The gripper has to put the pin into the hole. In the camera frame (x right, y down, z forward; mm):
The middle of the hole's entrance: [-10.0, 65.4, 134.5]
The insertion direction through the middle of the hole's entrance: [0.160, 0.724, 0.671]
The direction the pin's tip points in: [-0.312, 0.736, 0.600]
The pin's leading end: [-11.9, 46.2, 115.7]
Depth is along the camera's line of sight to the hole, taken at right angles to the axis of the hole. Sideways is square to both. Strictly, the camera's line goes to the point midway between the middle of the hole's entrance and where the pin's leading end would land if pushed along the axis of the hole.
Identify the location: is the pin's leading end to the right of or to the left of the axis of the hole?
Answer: Right

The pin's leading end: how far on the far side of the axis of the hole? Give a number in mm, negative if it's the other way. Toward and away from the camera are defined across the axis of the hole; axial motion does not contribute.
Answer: -1.8

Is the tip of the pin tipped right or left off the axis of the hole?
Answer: Left
